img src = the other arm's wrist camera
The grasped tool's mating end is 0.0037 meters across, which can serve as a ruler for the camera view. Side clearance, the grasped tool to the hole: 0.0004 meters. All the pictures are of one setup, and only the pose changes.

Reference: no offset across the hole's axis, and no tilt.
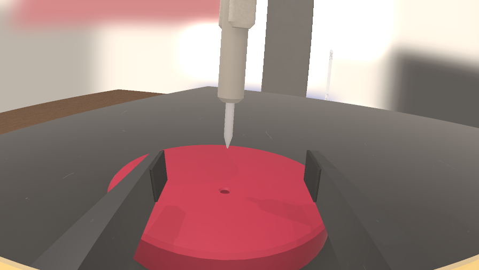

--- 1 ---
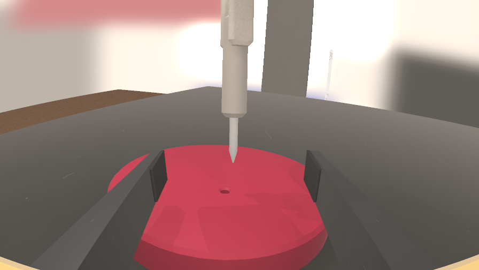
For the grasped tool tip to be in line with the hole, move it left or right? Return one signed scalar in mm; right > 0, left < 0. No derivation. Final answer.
-2.9
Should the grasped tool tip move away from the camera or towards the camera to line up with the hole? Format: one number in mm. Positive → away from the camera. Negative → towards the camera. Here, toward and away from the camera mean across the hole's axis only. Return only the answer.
-0.9
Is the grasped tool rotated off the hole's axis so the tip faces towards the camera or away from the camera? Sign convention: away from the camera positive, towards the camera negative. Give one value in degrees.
-7
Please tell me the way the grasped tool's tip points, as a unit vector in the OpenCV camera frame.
[-0.02, 0.99, 0.16]

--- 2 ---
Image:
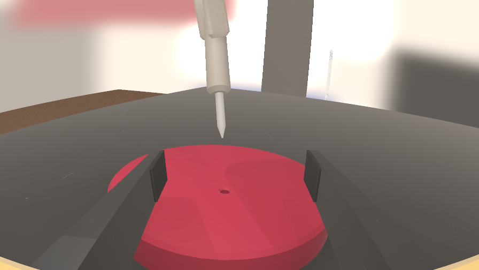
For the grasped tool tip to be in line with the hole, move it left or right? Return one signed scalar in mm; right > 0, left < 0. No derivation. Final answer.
2.5
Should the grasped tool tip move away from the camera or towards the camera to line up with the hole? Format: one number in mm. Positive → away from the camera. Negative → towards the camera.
0.1
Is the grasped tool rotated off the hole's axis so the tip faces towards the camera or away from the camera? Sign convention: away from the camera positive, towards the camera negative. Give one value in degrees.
-29
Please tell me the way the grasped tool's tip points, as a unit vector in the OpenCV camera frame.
[0.08, 0.97, -0.22]

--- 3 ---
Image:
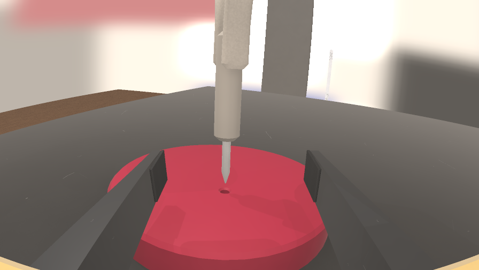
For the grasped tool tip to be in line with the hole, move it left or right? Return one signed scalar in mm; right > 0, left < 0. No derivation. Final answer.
0.0
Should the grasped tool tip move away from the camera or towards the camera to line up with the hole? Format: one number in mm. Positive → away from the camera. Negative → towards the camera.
1.8
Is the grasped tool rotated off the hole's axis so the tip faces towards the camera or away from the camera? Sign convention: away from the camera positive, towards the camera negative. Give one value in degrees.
-1
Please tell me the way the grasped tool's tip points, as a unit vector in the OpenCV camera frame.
[-0.04, 0.96, 0.26]

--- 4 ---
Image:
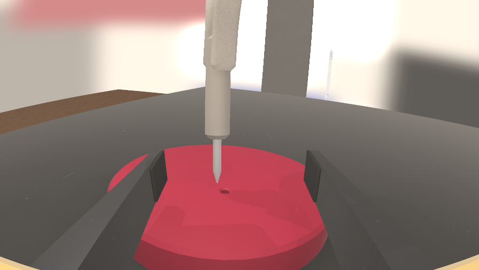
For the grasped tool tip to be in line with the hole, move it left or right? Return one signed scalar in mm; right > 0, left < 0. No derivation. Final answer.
3.8
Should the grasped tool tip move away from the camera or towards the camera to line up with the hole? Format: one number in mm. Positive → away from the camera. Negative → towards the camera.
1.0
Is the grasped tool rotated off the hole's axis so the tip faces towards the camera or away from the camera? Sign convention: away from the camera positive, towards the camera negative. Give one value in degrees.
-8
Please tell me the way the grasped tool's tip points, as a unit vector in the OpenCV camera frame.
[-0.02, 0.99, 0.14]

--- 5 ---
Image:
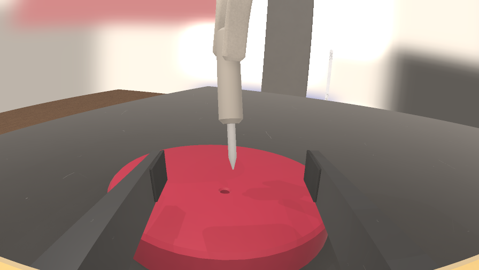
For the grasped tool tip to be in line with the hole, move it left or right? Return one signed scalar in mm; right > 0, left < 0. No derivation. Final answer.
-3.2
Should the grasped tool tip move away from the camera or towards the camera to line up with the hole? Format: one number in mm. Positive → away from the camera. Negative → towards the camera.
0.0
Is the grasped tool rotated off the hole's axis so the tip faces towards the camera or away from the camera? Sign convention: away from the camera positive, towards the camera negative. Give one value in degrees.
-17
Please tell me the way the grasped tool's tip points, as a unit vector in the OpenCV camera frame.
[0.04, 1.00, -0.02]

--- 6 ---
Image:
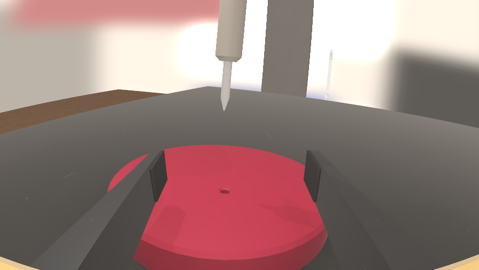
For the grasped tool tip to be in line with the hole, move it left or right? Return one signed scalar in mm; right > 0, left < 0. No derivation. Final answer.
2.5
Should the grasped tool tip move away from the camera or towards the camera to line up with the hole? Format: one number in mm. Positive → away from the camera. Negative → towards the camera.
0.8
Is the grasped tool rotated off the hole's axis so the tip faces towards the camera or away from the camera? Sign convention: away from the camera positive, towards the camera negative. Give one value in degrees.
-1
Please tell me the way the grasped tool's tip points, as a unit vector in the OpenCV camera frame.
[-0.09, 0.96, 0.26]

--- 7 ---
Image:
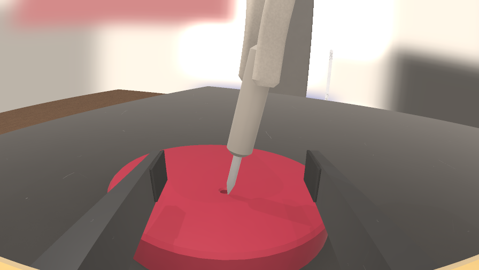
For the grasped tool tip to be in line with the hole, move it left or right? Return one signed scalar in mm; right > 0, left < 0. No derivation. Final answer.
-1.6
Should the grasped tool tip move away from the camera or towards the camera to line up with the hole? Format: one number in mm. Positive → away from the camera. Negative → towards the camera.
3.9
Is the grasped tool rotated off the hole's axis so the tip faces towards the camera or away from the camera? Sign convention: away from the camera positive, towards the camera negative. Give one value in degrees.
3
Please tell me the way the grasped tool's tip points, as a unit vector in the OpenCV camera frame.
[-0.23, 0.92, 0.32]
